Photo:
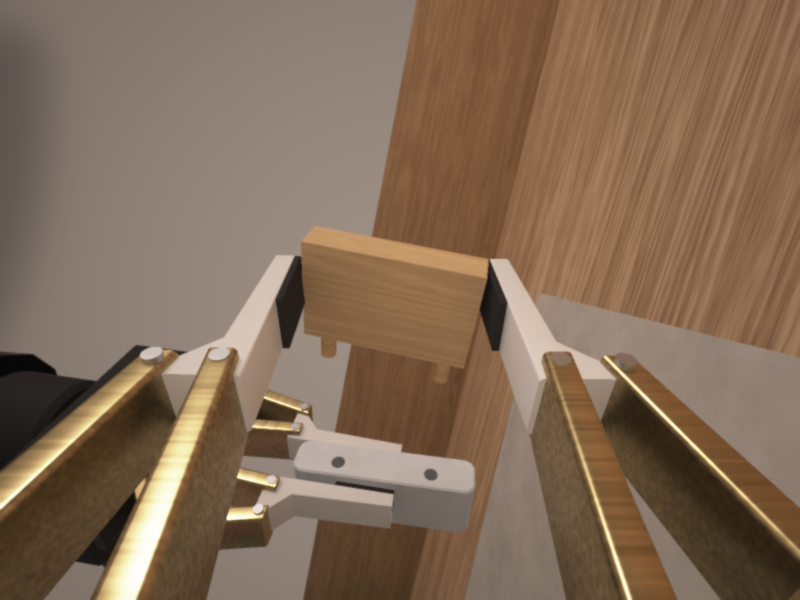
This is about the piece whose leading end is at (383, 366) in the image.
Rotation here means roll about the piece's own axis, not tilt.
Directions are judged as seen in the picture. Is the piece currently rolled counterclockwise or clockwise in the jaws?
Clockwise

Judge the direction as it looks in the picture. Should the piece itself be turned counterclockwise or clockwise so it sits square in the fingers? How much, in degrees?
Counterclockwise, 12°

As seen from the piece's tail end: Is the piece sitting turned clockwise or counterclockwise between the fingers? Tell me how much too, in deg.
Clockwise, 12°

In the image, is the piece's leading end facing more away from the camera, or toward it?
Away
